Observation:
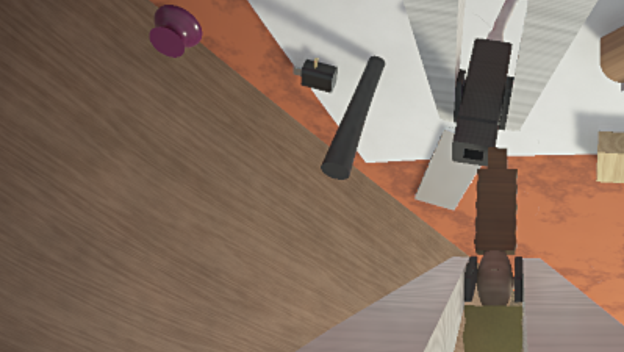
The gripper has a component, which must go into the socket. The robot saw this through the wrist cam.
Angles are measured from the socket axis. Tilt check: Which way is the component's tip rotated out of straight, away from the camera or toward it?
The tip is rotated 4° toward the camera.
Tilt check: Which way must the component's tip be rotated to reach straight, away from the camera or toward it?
The tip must be rotated 4° away from the camera.
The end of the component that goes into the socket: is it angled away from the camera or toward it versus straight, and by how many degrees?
Toward the camera, 4°
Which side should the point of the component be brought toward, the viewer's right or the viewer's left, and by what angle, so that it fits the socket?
The viewer's right, 7°
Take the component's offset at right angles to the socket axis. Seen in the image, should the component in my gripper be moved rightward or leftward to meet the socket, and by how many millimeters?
Leftward, 6.3 mm
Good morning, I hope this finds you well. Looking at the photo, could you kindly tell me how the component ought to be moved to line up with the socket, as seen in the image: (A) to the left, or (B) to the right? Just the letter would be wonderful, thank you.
A
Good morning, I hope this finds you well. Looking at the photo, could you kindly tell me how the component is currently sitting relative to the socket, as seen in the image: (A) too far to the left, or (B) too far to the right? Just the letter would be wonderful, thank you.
B
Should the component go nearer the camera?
No
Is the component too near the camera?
Yes
